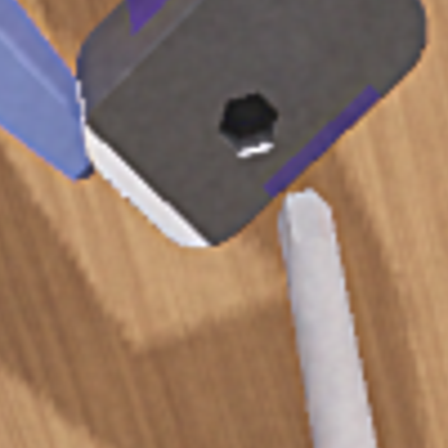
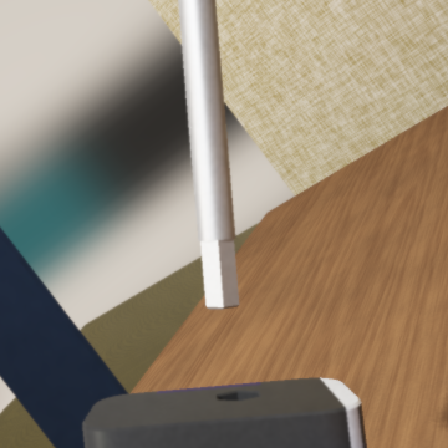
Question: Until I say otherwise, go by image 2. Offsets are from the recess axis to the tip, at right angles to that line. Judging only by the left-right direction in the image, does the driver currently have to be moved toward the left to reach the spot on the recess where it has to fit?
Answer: No

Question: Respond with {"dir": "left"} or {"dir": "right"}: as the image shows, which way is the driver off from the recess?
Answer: {"dir": "left"}

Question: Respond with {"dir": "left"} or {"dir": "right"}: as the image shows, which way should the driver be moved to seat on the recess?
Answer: {"dir": "right"}

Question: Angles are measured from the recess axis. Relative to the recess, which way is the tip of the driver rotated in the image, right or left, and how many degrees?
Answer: Left, 2 degrees

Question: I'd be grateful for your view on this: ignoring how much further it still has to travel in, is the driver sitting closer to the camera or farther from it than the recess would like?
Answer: farther
